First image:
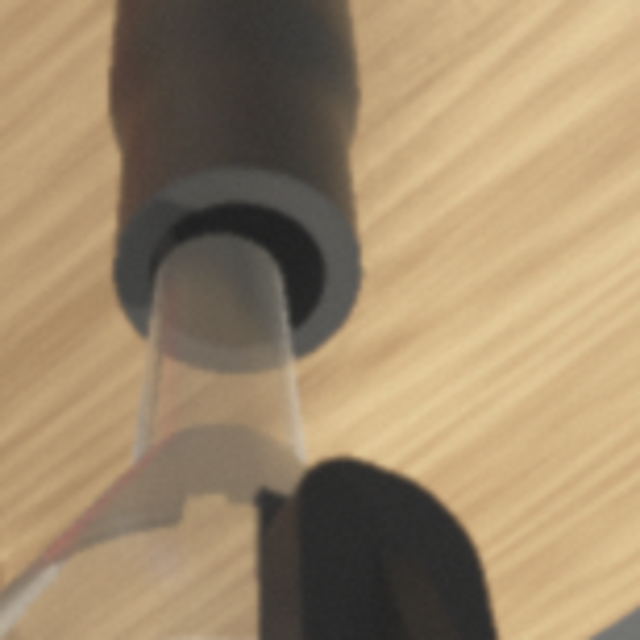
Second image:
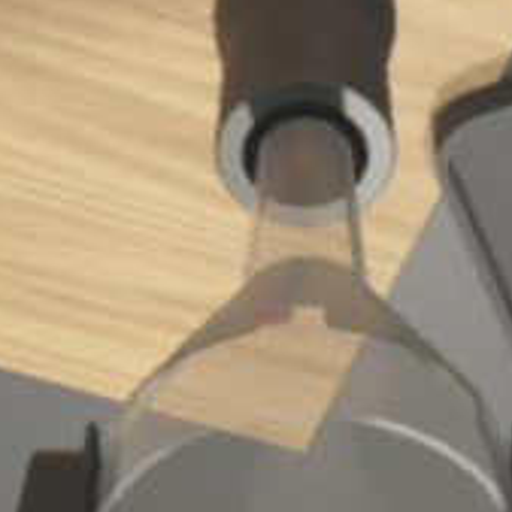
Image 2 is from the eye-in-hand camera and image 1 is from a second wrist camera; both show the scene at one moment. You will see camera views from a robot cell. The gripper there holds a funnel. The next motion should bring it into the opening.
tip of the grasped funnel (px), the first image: (218, 287)
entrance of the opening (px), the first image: (237, 276)
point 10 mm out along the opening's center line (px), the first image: (239, 346)
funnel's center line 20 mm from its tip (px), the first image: (219, 438)
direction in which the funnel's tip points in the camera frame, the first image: [0.00, -0.43, 0.90]
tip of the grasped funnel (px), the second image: (305, 156)
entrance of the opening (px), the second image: (305, 156)
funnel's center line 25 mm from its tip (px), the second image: (305, 297)
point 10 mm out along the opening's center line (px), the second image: (305, 206)
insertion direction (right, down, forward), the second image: [0.00, -0.43, 0.90]
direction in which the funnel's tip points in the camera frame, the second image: [0.00, -0.43, 0.90]
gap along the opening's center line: 2.8 mm
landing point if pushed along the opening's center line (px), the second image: (305, 143)
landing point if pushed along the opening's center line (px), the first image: (218, 268)
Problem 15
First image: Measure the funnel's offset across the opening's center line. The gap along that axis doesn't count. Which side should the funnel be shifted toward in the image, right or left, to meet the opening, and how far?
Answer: Right, 1.7 mm
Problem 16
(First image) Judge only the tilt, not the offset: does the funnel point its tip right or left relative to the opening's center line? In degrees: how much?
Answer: 0°
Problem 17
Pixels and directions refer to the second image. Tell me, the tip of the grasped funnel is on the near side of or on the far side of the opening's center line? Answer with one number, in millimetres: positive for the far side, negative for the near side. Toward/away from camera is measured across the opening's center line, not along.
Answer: -1.9
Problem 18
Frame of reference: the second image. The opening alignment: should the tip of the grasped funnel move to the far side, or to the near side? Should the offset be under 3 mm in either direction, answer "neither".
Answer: neither
